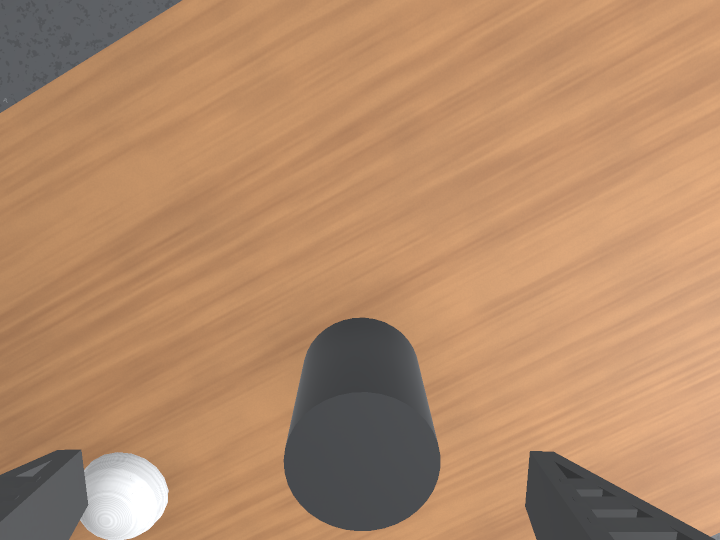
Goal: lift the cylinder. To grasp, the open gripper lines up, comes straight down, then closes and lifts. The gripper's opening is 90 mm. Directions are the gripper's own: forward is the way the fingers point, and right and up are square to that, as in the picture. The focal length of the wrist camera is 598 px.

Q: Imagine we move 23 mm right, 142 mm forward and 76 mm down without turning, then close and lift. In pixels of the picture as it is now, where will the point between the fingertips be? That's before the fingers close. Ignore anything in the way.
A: (384, 442)

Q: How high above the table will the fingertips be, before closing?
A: 41 mm

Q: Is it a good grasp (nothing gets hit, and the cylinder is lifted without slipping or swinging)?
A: Yes.

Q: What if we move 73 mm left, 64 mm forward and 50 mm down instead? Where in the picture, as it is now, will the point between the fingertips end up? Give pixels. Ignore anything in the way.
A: (102, 494)
